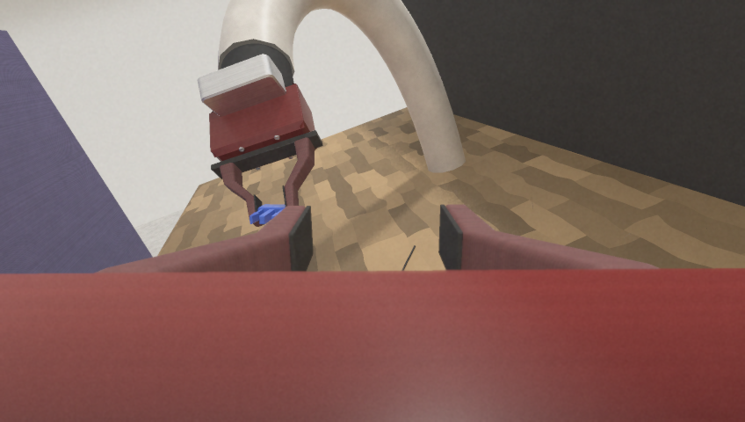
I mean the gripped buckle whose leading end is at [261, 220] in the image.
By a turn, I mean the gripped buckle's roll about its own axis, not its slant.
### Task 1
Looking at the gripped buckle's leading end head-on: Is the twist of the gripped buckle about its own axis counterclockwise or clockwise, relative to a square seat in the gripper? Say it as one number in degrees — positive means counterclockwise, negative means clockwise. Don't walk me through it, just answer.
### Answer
-19
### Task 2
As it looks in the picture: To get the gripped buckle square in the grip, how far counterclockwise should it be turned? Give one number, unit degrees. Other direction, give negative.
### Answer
19
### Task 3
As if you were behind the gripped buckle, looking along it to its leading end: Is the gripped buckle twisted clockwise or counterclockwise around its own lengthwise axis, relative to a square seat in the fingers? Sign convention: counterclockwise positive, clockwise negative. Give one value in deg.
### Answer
19
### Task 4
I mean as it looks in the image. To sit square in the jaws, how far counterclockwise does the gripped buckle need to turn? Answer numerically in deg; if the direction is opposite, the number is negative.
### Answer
19
